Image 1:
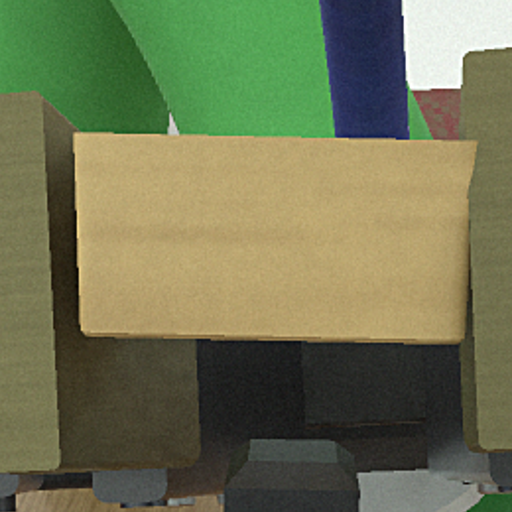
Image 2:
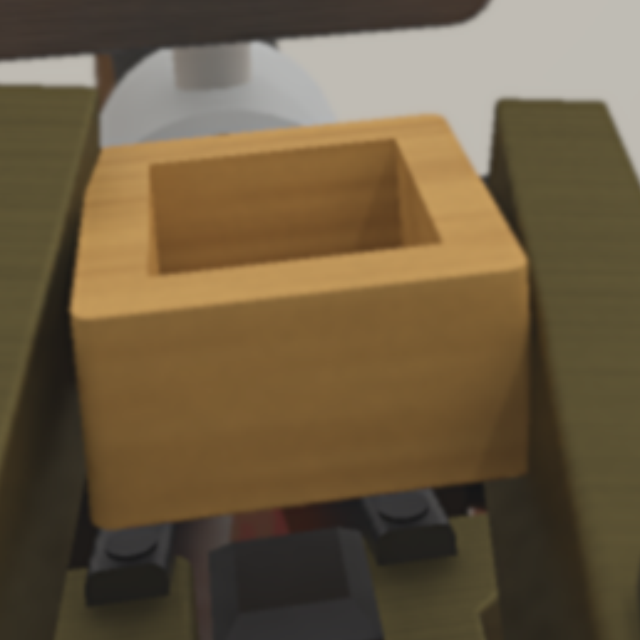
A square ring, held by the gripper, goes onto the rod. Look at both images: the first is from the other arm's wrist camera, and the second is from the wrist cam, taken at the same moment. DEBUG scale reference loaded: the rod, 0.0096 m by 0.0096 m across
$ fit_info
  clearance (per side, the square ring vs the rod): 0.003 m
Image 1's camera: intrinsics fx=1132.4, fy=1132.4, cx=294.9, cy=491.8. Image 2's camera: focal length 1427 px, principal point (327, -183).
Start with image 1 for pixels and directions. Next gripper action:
It's lined up and straight, so push it straight on.

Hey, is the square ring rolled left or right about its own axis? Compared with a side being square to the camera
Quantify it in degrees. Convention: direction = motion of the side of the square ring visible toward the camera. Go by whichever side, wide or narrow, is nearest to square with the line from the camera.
Left, 1 degree

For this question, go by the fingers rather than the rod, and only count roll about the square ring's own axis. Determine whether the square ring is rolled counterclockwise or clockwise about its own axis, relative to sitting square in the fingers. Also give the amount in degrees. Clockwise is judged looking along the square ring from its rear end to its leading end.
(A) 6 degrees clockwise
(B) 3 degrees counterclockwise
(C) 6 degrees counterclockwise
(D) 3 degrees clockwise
C
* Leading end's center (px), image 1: (276, 314)
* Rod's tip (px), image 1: (292, 450)
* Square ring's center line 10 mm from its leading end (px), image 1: (278, 164)
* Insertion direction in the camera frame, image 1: [-0.02, 0.96, 0.29]
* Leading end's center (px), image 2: (297, 386)
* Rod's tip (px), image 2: (290, 568)
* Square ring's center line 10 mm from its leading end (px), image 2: (286, 226)
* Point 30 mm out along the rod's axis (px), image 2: (252, 79)
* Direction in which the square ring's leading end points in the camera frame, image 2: [0.06, 0.99, 0.15]
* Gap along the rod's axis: 10 mm
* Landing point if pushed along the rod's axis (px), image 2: (309, 543)
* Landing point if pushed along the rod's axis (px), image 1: (273, 457)

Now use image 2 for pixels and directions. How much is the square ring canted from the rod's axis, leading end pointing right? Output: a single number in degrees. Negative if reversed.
0
